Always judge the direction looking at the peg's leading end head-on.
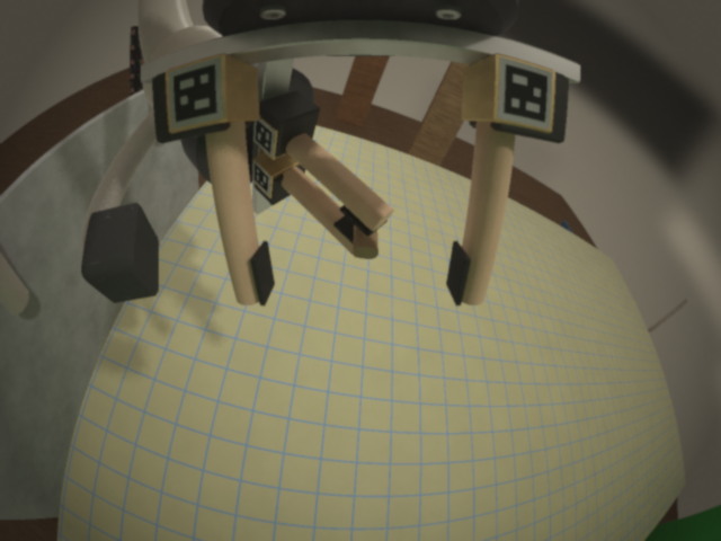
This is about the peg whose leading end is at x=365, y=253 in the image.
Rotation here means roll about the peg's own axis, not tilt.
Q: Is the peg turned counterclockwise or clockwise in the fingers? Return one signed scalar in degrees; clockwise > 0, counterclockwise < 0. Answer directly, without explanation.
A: -10
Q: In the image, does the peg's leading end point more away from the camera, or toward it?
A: Toward
